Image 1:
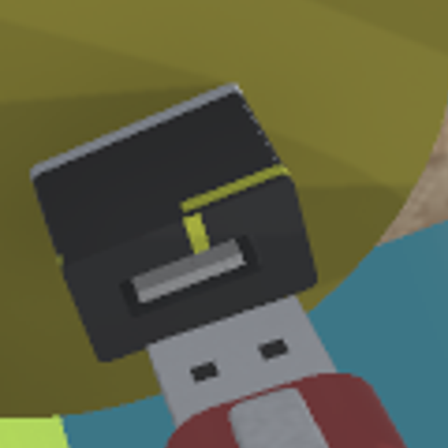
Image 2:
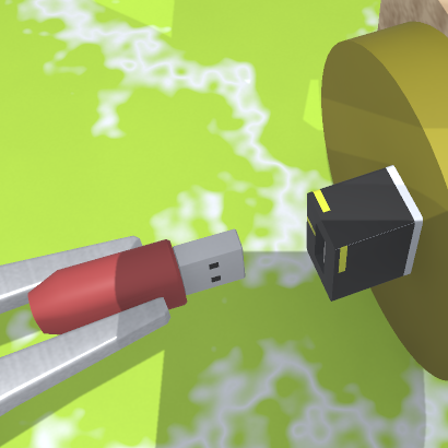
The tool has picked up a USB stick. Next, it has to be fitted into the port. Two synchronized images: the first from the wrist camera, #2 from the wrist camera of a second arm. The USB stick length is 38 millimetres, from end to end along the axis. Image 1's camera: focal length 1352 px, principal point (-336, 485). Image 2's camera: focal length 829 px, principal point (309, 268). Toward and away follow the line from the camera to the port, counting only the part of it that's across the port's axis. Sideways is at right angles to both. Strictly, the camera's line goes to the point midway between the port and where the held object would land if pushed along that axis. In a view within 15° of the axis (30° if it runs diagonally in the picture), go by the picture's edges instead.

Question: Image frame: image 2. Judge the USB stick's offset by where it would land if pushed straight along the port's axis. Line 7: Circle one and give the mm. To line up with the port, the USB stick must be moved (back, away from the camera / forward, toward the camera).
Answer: Forward, toward the camera, 2 mm
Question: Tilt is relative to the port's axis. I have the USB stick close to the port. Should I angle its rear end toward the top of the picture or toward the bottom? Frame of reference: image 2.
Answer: Bottom
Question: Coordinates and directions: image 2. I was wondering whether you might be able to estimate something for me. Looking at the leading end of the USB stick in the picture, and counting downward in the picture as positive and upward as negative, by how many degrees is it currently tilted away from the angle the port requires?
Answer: +2°
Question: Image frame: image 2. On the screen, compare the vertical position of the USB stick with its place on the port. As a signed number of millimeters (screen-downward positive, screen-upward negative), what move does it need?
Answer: +4 mm
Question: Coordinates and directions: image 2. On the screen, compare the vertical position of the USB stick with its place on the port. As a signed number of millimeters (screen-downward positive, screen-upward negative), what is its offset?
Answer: -4 mm
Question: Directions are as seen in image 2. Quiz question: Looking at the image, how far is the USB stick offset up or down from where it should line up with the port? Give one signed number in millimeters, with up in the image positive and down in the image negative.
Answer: +4 mm
